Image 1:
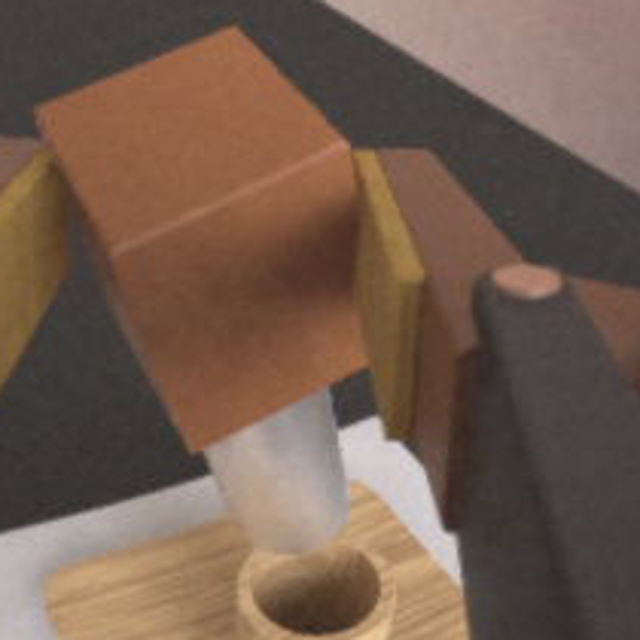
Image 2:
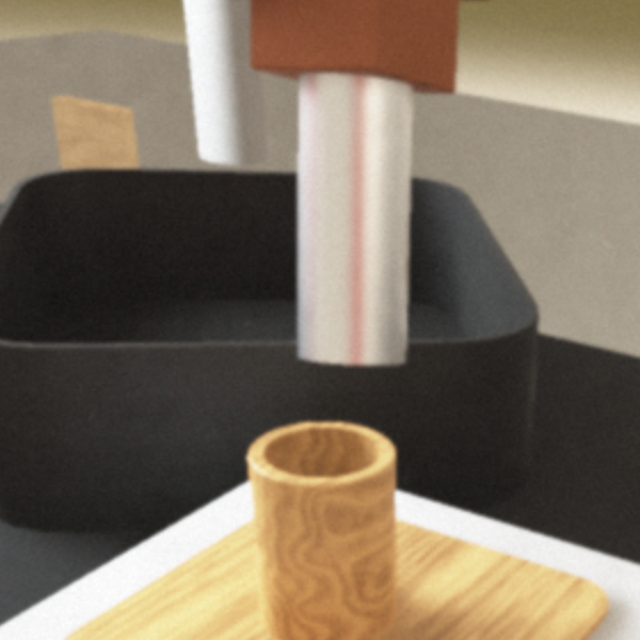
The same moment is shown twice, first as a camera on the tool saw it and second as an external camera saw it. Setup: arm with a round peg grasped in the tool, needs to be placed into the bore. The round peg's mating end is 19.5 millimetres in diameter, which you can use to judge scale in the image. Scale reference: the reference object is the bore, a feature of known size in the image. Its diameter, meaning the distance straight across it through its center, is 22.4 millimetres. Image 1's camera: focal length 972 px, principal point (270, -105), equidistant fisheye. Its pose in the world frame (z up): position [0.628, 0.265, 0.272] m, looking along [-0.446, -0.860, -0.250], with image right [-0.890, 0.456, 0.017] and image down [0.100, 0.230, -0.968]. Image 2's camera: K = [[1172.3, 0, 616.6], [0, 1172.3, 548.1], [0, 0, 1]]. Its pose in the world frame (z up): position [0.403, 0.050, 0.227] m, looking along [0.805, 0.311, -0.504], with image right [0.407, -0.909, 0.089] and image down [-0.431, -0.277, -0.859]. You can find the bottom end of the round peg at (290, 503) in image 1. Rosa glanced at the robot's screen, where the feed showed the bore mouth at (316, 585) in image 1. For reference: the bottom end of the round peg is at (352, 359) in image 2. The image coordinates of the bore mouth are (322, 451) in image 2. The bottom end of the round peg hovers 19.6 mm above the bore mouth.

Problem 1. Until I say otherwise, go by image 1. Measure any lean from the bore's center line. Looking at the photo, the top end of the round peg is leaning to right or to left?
left
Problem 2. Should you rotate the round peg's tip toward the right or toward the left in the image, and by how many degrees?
Toward the left, 8°
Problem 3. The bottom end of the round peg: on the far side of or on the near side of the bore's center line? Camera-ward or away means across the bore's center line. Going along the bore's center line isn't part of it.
Far side
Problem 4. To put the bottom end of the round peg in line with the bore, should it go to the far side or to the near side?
Near side
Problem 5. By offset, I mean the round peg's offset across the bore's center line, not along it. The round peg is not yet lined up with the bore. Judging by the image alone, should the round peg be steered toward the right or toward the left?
Toward the right
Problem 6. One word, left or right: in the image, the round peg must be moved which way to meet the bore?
right
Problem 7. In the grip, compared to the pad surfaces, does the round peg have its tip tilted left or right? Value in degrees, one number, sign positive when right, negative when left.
9
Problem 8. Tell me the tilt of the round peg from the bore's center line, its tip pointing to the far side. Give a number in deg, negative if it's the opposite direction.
14
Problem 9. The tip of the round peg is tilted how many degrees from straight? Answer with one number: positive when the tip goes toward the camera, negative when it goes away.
-14°
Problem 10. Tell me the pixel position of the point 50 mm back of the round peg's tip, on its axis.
(238, 333)
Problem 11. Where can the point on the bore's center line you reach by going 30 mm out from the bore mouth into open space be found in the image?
(325, 480)
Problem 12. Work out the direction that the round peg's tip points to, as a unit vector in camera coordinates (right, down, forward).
[0.15, 0.88, 0.46]
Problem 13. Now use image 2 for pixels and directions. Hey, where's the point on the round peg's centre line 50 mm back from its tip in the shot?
(356, 72)
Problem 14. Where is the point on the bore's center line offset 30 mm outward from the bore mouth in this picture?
(316, 302)
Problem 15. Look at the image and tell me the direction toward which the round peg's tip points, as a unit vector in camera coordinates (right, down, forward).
[-0.07, 0.97, 0.24]
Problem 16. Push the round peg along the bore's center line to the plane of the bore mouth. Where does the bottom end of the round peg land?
(355, 453)
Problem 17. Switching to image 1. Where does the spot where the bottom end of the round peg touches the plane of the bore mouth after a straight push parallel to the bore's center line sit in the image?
(287, 569)
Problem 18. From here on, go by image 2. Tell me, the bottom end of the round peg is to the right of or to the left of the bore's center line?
Right
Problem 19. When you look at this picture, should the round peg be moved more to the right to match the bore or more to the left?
left
